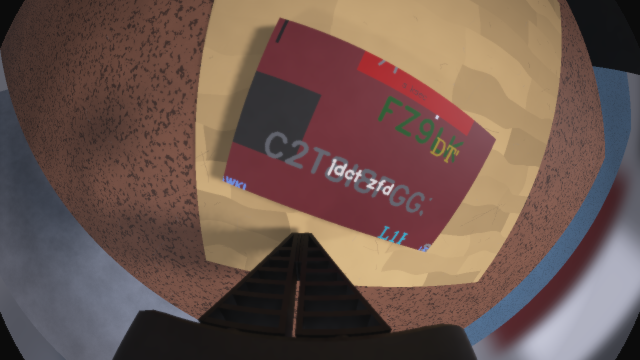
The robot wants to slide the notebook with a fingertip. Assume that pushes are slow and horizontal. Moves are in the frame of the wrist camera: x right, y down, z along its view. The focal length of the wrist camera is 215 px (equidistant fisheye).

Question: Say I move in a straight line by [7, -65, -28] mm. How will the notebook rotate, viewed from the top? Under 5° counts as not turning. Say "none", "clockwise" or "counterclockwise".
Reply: clockwise
